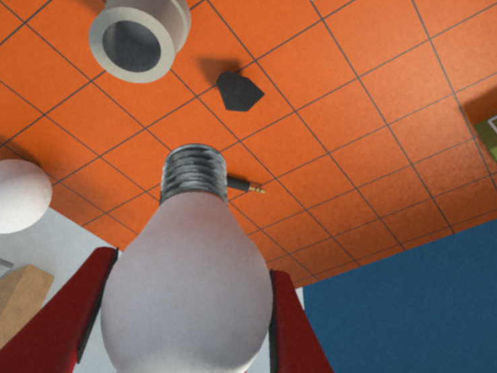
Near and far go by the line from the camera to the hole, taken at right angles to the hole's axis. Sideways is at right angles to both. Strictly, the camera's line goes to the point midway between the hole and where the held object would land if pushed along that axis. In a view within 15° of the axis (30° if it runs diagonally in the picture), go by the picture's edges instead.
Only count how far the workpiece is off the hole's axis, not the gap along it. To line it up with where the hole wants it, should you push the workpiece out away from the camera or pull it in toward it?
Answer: Pull in
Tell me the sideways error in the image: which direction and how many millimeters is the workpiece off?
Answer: Right, 42.7 mm
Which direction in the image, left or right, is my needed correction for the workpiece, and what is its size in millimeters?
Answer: Left, 42.7 mm
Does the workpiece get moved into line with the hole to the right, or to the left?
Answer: left
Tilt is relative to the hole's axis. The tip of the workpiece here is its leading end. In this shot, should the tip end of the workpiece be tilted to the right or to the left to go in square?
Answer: It should be tilted to the right.
